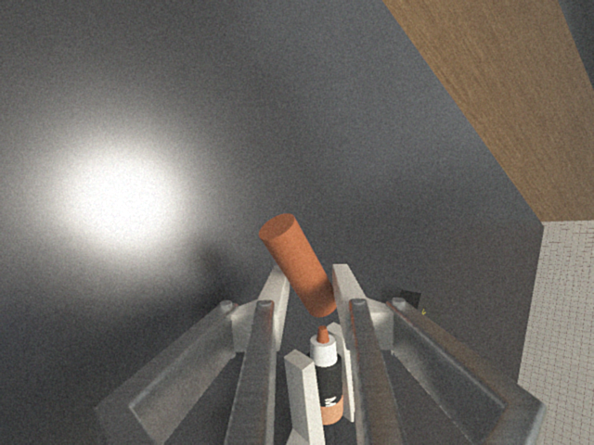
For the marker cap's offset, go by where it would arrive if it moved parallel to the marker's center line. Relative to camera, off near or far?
Far

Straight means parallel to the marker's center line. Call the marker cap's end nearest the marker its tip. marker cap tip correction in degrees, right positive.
-21

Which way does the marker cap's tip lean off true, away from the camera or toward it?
Away
